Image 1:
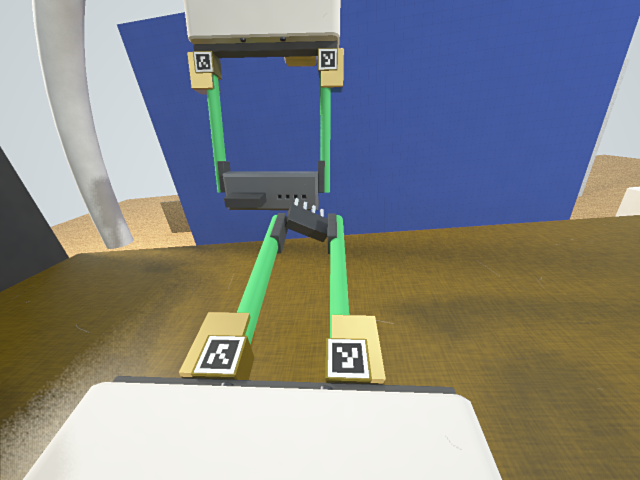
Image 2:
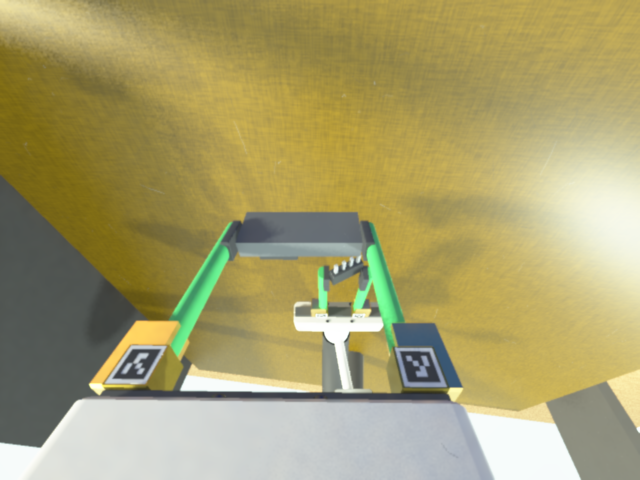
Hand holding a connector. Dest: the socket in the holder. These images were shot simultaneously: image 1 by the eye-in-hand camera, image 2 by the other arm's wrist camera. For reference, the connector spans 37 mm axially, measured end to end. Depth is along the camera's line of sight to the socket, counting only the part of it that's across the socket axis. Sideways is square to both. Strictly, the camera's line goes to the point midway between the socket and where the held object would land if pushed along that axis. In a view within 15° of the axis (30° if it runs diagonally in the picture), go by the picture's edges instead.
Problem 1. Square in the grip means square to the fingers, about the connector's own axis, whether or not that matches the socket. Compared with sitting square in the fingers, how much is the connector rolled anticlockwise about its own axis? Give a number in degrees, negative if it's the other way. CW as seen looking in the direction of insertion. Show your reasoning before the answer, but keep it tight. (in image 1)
Across its leading end, its midline runs from [295, 198] to [323, 210]
Square in the fingers, that would run from [294, 204] to [324, 204]
So it's rolled about 27° clockwise
So: -27

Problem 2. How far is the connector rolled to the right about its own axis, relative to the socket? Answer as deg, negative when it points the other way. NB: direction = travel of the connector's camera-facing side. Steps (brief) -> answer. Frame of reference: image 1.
Across its leading end, its midline runs from [295, 198] to [323, 210]
Matched to the socket, that would run from [294, 204] to [324, 204]
So it's rolled about 27° to the right
So: +27

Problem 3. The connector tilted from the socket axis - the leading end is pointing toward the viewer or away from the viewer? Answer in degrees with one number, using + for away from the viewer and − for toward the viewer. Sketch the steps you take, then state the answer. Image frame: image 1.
Leading end at [309, 204]
30 mm back along its center line: [307, 225]
If it were straight, that would be at [306, 216]
The difference has a component of 9.2 px away from the viewer
At about 1.21 px/mm, that's 9.2 / 1.21 = 7.6 mm
Its tail end leans asin(7.6 / 30) = 15° that way, so its leading end points toward the viewer
So: -15

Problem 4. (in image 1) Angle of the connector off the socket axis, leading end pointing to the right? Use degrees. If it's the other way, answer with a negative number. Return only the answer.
-7

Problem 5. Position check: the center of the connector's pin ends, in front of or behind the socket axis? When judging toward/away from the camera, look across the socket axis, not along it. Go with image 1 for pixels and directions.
In front

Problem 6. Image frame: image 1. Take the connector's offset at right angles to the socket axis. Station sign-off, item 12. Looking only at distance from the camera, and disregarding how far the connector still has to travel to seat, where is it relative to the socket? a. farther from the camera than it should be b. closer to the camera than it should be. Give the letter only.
b
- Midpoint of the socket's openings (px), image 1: [291, 196]
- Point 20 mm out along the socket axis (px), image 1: [288, 202]
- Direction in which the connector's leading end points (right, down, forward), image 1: [0.03, -0.65, 0.76]
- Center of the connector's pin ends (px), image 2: [348, 260]
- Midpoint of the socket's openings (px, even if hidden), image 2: [326, 239]
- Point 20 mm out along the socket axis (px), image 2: [326, 255]
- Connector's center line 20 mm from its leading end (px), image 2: [346, 268]
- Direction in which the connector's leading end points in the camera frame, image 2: [-0.02, -0.49, -0.87]
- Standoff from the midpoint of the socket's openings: 26.6 mm
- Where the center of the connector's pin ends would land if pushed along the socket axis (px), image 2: [350, 238]
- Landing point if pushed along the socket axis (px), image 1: [311, 197]

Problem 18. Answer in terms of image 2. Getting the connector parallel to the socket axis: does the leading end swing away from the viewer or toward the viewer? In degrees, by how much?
16 degrees away

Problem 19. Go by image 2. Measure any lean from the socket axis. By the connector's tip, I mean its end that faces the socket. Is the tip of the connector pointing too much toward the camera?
Yes
